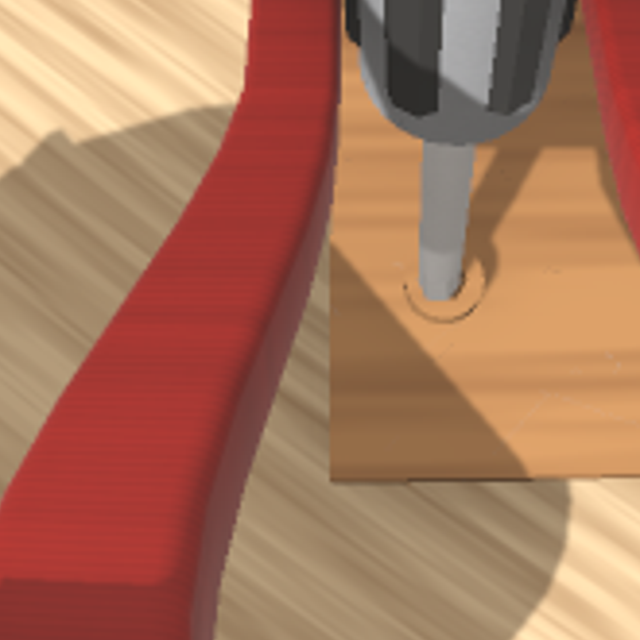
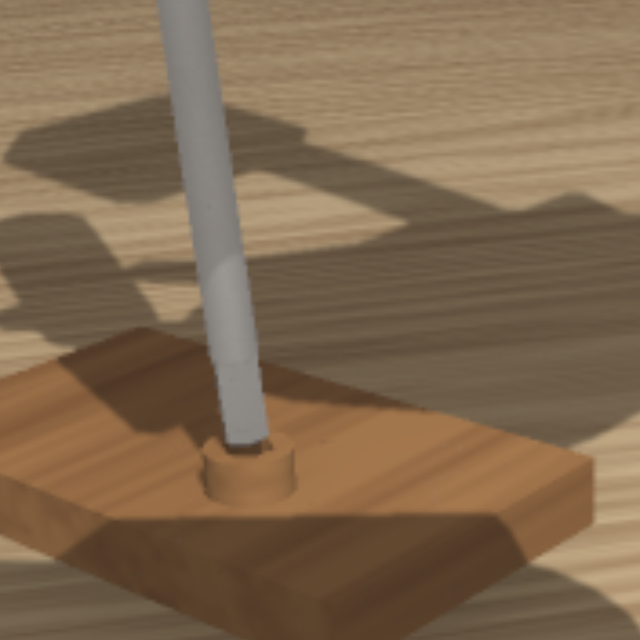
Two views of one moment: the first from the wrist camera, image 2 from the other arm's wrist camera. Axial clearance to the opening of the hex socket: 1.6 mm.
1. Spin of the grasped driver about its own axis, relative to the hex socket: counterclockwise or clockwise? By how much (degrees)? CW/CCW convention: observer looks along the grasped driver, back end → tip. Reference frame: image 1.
7° clockwise
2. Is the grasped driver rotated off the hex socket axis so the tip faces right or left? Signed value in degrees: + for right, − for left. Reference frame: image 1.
2
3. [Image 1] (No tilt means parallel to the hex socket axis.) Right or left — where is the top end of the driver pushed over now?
It is pushed over to the left.
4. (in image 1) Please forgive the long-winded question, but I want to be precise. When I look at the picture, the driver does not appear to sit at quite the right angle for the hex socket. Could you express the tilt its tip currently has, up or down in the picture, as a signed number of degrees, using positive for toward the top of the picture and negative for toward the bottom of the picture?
-5°
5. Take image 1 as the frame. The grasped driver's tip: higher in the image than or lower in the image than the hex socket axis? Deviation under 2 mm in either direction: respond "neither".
neither
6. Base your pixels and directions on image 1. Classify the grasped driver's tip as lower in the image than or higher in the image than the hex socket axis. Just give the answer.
lower
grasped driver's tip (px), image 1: (438, 284)
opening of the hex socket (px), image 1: (444, 279)
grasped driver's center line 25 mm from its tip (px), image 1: (443, 224)
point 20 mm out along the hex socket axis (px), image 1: (454, 247)
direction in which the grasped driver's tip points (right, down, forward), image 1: [0.03, 0.45, 0.89]
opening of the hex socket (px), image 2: (247, 446)
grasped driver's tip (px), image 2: (247, 438)
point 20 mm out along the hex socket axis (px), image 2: (238, 280)
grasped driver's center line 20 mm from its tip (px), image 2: (221, 269)
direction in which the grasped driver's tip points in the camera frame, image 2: [0.12, 0.94, 0.32]
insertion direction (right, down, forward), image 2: [0.03, 0.93, 0.36]
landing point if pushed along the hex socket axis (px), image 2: (248, 451)
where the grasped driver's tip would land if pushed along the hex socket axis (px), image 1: (437, 286)
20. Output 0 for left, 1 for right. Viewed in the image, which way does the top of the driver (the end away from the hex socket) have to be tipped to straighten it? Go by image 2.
1
